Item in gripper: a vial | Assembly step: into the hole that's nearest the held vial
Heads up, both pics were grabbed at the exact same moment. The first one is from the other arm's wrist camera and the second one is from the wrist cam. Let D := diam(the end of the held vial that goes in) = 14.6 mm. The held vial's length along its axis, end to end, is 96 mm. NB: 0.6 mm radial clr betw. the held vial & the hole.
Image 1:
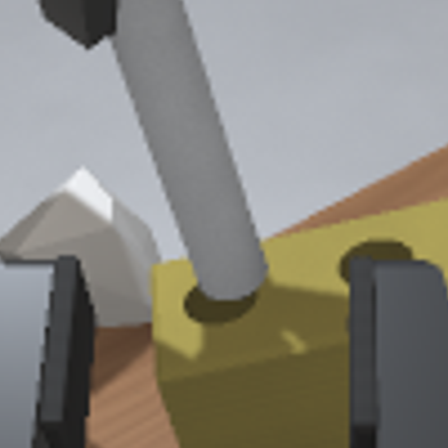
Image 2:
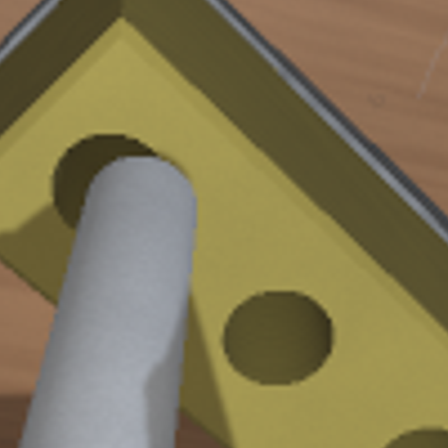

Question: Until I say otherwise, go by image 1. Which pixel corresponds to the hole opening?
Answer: (220, 298)
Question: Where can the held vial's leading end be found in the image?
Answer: (234, 278)
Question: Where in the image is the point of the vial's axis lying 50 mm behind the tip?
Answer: (167, 82)
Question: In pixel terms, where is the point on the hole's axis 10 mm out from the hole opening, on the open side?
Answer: (209, 261)
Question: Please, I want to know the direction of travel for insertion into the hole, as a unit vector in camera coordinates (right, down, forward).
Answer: [0.18, 0.80, 0.57]
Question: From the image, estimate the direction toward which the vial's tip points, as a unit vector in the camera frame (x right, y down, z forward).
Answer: [0.21, 0.77, 0.60]
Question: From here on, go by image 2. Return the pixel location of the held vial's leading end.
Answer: (142, 204)
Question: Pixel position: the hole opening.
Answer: (110, 189)
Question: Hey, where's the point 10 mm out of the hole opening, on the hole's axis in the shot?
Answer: (107, 222)
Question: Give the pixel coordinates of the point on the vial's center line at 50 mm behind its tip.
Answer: (102, 420)
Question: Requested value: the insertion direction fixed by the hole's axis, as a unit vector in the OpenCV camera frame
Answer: [0.00, -0.52, 0.85]
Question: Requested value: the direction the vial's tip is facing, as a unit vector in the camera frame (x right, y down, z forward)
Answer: [0.05, -0.52, 0.85]
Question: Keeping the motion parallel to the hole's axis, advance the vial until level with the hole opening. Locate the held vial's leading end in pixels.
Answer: (142, 196)
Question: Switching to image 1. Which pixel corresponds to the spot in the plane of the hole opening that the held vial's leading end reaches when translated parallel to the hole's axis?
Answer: (237, 287)
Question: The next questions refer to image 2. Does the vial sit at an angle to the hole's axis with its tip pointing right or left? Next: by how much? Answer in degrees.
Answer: Right, 3°
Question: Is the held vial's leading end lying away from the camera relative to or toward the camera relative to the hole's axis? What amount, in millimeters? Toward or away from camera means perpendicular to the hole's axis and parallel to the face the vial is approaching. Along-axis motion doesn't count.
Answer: Away, 1 mm
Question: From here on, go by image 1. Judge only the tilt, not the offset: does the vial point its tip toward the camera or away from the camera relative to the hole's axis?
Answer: Away
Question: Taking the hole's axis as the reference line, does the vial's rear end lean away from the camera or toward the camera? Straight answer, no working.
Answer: Toward
